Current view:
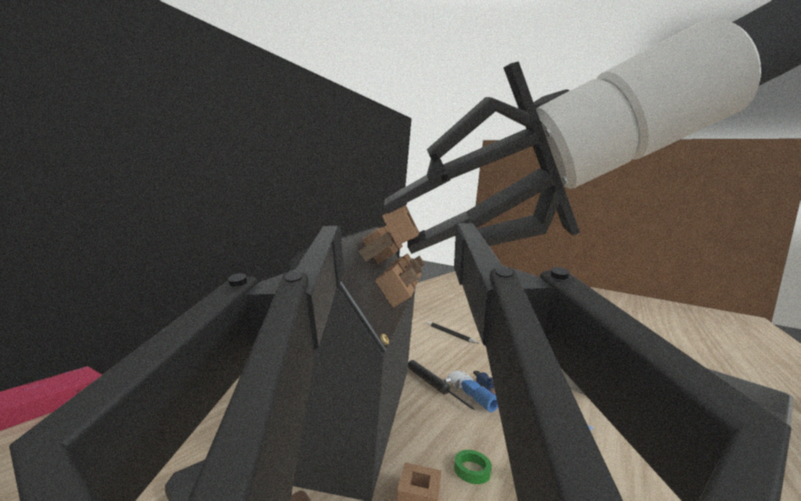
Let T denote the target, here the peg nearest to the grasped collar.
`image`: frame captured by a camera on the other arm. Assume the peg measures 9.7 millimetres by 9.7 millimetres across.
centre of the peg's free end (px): [391, 237]

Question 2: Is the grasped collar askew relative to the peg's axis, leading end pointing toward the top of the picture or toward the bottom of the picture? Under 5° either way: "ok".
up

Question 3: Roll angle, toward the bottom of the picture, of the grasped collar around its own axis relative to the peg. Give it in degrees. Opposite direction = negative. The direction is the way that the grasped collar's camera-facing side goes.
2.0
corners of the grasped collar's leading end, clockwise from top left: [381, 215], [387, 213], [401, 241], [397, 246]

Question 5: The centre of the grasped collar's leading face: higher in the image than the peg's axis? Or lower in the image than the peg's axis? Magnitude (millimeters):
higher, 5 mm
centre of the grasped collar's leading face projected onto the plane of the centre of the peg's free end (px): [387, 232]
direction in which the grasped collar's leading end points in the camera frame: [-0.88, 0.43, 0.19]

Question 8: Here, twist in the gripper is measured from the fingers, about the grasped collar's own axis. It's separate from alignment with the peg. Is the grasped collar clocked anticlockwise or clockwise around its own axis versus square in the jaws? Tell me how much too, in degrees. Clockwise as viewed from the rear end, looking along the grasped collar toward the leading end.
clockwise, 15.8°
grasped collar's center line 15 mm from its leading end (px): [409, 220]
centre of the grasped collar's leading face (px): [392, 229]
